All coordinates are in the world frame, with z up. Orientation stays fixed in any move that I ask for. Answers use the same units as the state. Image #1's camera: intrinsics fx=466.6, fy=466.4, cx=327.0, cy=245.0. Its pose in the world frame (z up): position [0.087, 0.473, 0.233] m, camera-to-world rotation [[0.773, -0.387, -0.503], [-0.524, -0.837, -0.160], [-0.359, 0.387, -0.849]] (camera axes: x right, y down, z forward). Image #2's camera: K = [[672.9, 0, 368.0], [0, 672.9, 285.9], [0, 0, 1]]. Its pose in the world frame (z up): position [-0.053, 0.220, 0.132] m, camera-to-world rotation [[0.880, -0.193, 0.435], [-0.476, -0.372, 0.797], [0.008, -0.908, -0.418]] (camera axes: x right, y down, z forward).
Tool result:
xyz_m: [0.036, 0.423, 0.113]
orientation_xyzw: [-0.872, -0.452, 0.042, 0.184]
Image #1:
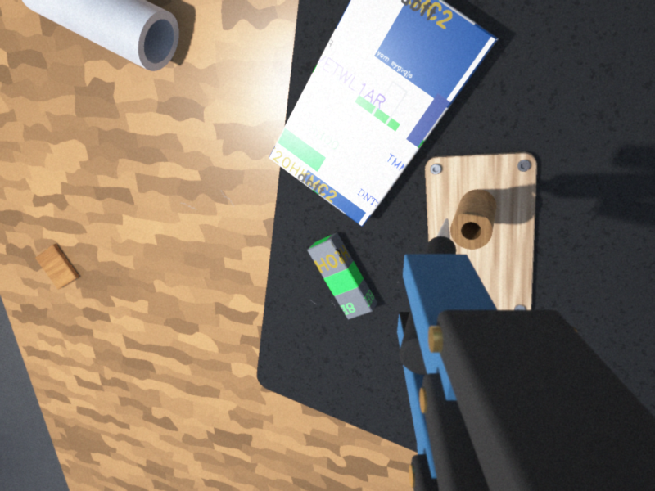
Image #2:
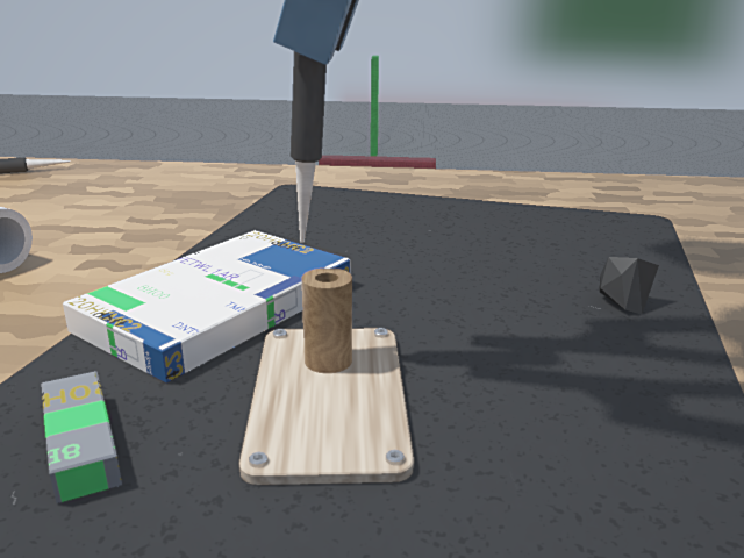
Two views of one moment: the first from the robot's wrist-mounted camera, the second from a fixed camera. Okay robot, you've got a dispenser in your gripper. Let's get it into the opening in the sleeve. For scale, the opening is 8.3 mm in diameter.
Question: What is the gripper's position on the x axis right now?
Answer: 0.036
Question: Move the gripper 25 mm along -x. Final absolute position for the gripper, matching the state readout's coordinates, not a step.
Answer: [0.011, 0.423, 0.113]
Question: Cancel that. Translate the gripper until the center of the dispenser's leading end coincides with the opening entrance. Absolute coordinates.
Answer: [0.040, 0.412, 0.103]
